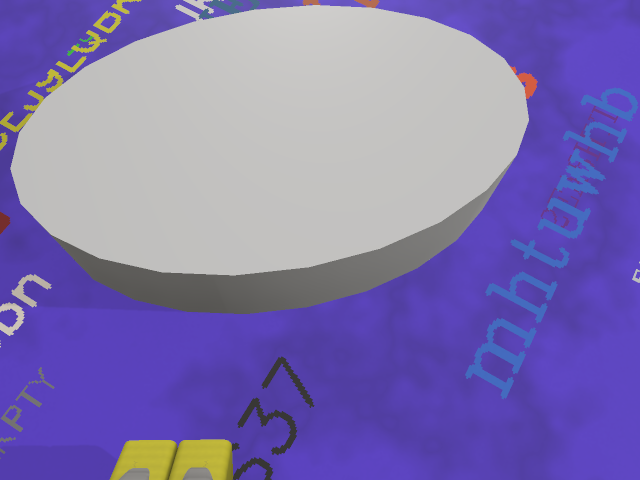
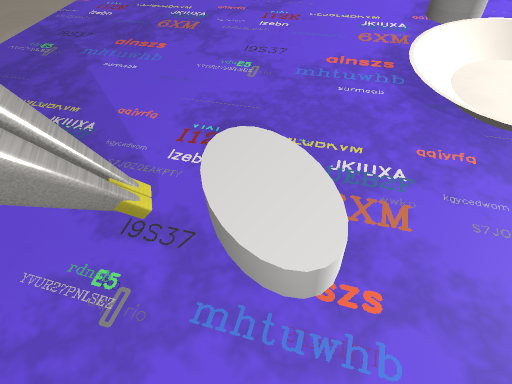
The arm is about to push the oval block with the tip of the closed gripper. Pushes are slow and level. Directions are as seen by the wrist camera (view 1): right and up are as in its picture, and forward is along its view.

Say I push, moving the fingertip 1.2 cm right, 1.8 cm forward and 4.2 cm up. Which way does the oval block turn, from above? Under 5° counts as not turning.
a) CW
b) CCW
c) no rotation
c

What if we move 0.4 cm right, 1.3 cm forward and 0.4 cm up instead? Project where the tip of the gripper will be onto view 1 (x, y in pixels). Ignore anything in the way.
[213, 418]

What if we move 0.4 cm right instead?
[203, 460]

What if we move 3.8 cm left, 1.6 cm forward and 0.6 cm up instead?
[12, 404]

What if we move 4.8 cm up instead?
[179, 190]
